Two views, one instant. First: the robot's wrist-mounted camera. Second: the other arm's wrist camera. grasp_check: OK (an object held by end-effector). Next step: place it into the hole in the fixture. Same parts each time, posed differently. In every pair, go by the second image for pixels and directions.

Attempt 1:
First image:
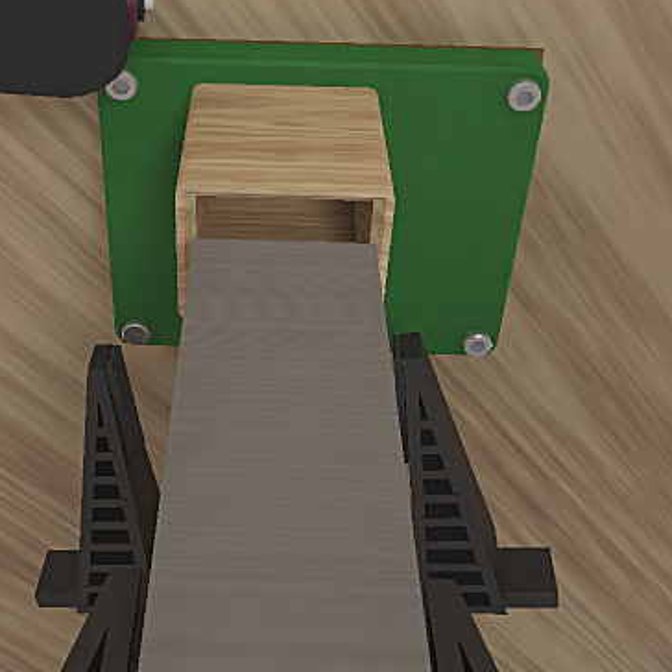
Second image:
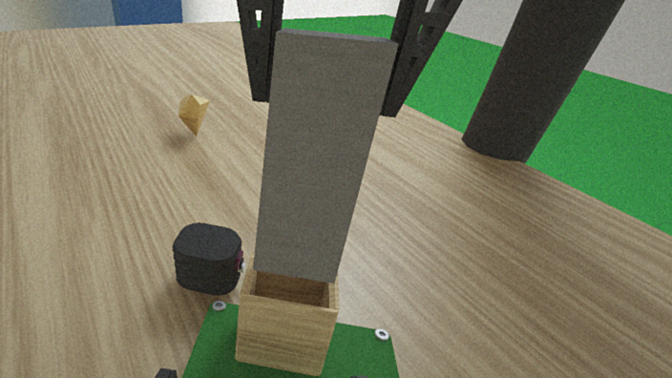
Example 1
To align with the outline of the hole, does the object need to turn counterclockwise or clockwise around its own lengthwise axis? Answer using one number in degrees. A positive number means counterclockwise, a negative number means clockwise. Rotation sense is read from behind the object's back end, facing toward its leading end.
0
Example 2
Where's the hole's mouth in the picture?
(291, 278)
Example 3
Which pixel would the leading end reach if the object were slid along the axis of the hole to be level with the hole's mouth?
(291, 278)
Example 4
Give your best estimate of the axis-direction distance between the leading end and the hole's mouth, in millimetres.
10 mm

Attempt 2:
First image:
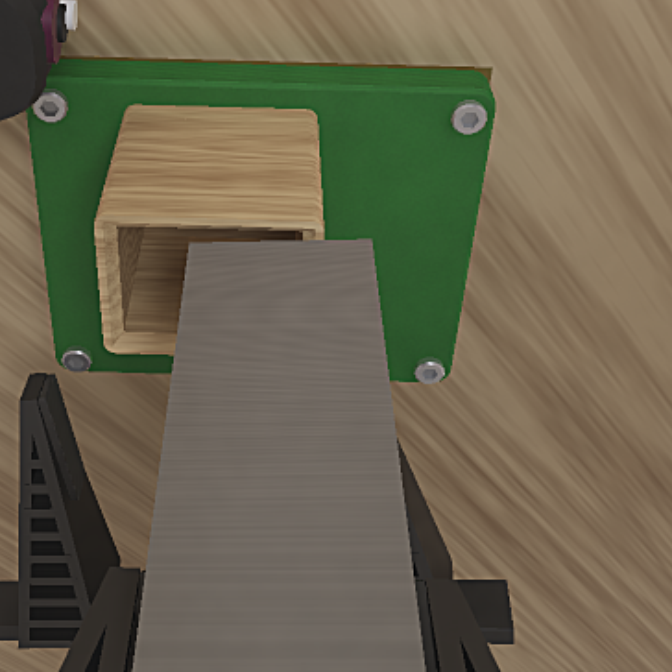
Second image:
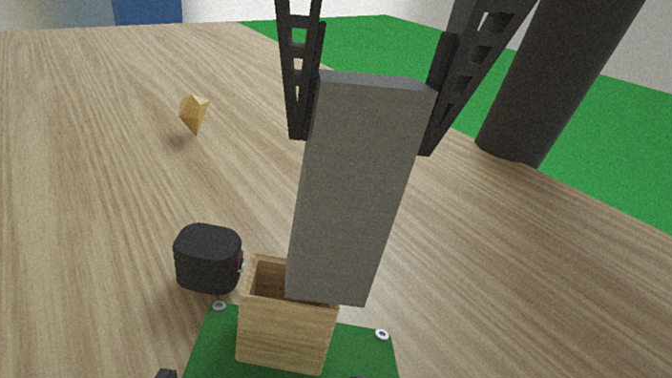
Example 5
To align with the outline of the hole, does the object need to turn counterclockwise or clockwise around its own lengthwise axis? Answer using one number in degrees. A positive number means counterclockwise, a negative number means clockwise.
-3
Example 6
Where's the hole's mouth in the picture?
(291, 278)
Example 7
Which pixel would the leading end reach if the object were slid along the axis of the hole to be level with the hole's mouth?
(322, 284)
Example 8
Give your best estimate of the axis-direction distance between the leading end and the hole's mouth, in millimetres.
0 mm

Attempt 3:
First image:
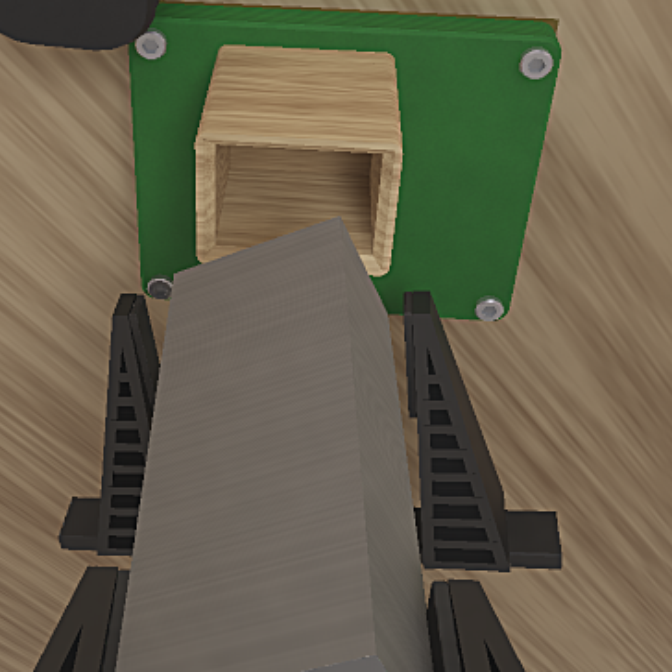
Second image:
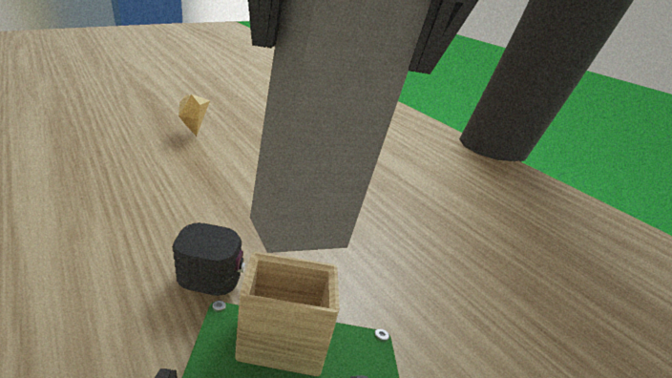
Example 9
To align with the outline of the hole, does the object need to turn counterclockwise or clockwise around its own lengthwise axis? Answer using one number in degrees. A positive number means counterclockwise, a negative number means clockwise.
-25
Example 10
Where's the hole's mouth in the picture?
(291, 278)
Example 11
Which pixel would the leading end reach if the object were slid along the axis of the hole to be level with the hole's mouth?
(288, 281)
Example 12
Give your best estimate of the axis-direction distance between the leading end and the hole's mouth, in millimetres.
24 mm

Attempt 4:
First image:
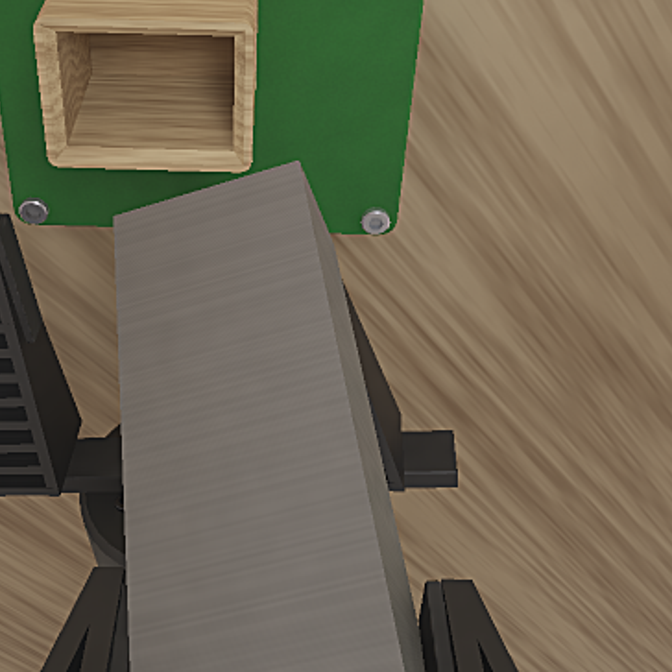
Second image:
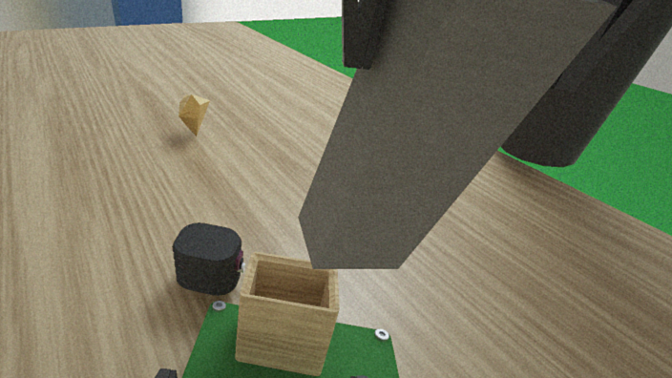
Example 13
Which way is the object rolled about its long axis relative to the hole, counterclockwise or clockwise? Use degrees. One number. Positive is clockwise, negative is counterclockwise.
-19
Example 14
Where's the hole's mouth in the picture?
(291, 278)
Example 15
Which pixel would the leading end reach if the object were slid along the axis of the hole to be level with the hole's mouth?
(330, 300)
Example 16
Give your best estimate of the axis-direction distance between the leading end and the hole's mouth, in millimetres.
27 mm
